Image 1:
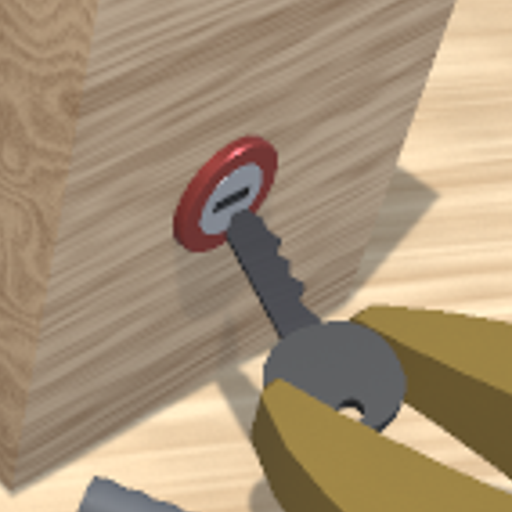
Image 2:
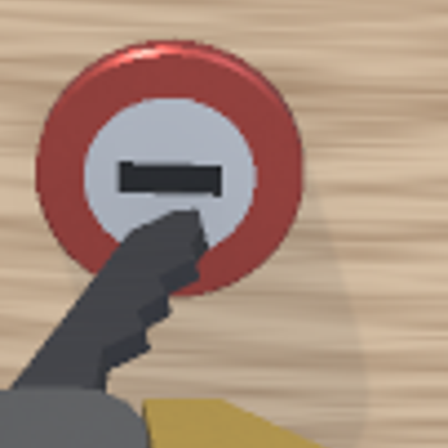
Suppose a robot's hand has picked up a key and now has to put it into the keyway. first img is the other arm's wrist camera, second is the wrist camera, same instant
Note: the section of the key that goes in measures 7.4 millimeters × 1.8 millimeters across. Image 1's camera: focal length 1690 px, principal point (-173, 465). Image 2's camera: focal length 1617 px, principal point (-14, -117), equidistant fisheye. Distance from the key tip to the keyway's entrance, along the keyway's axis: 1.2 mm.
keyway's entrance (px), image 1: (231, 199)
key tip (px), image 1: (239, 213)
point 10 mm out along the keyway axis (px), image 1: (276, 234)
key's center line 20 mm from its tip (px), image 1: (291, 308)
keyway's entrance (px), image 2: (169, 179)
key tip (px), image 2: (188, 219)
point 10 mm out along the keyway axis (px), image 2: (165, 231)
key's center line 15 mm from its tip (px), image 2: (114, 324)
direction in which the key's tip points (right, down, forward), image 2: [0.45, -0.32, 0.84]
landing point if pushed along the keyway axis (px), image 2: (188, 213)
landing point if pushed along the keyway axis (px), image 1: (234, 209)
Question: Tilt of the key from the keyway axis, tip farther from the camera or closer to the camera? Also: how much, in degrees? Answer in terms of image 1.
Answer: 8° farther
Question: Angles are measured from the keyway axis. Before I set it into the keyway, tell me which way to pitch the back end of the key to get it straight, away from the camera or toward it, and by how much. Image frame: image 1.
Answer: Away from the camera by 8°
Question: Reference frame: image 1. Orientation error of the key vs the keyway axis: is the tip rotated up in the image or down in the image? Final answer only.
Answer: up
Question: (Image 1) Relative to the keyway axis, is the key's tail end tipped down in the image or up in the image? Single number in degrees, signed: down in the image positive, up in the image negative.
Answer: 19
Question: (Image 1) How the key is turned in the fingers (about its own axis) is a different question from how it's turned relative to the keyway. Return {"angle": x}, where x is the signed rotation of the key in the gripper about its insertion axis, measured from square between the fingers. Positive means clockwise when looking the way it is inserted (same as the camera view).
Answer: {"angle": -20}
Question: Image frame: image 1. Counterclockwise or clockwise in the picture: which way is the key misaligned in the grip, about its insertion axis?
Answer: counterclockwise
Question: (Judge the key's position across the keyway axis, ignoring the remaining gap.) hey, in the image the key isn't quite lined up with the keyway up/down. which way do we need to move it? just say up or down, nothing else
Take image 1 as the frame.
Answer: up
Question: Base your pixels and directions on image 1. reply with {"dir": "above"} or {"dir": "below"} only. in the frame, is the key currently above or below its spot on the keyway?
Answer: {"dir": "below"}
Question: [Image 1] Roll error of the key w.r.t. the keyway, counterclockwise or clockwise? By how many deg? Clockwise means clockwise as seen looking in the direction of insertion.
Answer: 17° counterclockwise
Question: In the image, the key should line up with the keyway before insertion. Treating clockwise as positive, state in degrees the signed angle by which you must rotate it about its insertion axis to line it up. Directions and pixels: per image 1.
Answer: +17°
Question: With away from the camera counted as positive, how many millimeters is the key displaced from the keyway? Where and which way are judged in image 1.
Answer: 3.2 mm
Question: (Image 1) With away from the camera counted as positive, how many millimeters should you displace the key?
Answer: -3.2 mm
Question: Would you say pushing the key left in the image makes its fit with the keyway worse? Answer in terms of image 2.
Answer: No
